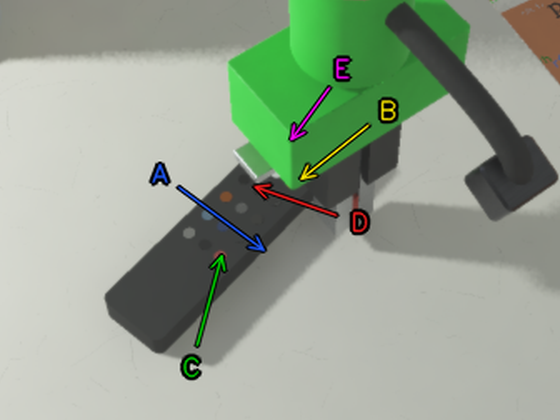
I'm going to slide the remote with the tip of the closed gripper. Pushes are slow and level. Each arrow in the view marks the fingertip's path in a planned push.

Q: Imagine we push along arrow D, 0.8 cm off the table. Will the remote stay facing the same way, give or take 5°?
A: No.
